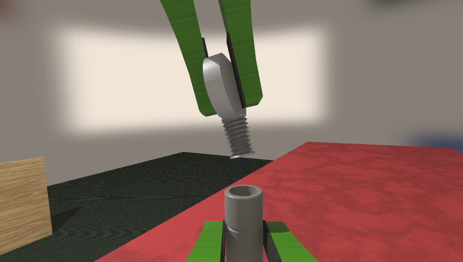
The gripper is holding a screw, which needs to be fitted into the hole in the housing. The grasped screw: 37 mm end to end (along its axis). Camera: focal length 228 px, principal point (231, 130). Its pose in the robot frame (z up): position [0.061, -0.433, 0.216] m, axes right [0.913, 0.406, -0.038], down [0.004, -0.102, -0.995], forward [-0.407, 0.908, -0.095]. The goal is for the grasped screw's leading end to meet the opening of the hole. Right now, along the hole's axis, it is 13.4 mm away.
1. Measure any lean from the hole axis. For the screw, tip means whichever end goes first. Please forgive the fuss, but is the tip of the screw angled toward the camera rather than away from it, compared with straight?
Yes

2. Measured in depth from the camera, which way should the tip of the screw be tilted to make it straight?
Away from the camera

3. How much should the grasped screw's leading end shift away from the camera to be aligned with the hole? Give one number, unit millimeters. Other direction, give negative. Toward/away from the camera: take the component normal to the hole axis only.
0.4

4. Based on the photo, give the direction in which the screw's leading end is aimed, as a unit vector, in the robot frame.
[0.24, -0.07, -0.97]

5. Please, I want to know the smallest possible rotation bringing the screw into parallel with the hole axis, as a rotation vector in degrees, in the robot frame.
[4, 15, 0]

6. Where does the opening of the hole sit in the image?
(243, 190)

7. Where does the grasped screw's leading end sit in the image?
(242, 156)

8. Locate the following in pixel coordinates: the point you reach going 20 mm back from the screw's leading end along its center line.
(230, 104)

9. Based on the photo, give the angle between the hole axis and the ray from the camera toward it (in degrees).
70

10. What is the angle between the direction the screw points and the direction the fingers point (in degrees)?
0

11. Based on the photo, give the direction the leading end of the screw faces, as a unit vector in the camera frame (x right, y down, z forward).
[0.23, 0.97, -0.07]

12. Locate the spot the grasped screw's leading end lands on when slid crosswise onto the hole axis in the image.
(243, 155)

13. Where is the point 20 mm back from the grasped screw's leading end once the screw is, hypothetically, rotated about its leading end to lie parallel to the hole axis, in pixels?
(242, 102)

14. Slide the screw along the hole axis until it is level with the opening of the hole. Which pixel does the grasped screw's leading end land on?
(243, 191)
